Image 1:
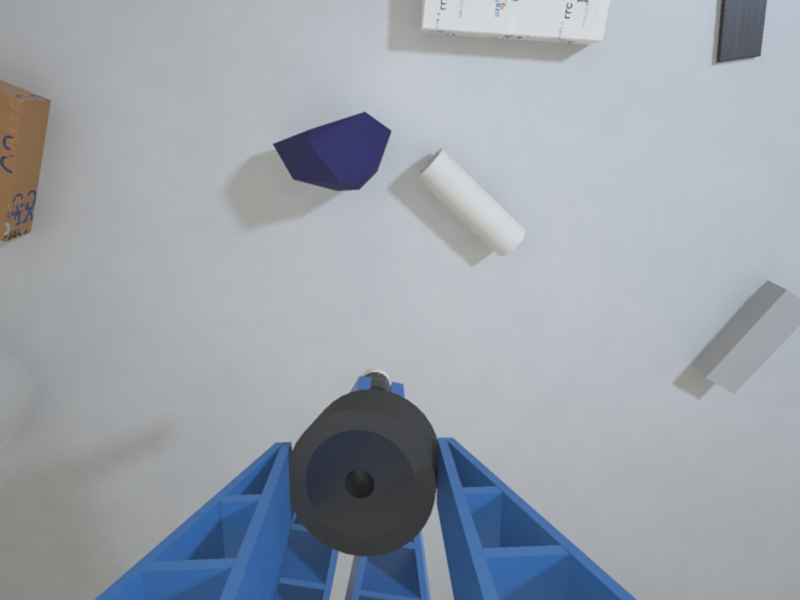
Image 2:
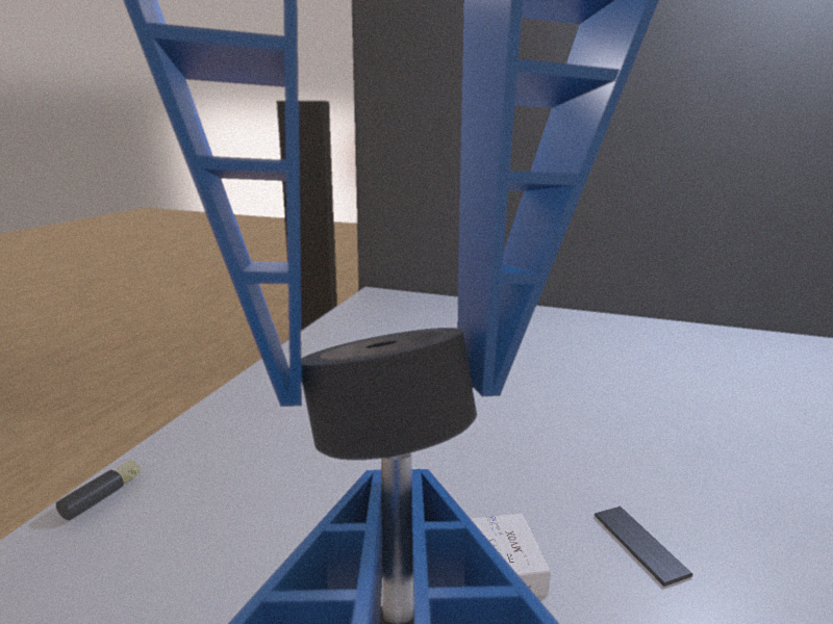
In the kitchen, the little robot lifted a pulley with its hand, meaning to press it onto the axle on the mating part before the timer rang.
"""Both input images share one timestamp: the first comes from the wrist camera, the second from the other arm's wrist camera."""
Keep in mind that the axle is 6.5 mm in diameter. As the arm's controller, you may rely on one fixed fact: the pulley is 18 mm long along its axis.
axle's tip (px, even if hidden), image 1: x=374, y=437
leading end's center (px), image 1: x=374, y=452
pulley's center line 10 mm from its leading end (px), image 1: x=366, y=468
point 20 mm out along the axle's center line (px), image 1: x=374, y=465
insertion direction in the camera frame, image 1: [-0.05, -0.05, 1.00]
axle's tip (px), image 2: x=396, y=453
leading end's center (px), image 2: x=396, y=429
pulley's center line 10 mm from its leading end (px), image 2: x=388, y=382
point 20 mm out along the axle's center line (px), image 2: x=395, y=358
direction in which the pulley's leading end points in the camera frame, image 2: [0.18, 0.98, 0.08]
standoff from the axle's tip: 5.5 mm
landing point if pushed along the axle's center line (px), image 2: x=397, y=455
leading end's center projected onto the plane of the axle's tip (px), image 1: x=374, y=445

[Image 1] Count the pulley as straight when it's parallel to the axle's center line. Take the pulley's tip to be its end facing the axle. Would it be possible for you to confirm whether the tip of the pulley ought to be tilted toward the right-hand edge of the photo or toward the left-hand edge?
It ought to be tilted toward the left-hand edge.

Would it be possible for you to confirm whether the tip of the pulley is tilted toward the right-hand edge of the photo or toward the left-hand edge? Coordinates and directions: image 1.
It is tilted toward the right-hand edge.

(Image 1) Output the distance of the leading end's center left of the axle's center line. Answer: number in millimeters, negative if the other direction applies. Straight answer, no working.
0.2

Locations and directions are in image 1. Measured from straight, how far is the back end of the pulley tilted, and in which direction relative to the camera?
3°, away from the camera

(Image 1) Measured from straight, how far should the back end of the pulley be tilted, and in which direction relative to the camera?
3°, toward the camera

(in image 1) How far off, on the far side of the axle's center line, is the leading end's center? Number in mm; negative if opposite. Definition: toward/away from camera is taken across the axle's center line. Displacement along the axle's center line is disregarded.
2.1

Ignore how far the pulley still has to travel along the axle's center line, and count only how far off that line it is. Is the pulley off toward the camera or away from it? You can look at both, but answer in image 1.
away

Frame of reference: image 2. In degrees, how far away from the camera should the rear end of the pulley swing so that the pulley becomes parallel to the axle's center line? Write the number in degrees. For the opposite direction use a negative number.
4

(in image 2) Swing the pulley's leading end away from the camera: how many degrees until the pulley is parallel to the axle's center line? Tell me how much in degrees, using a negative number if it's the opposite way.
-4
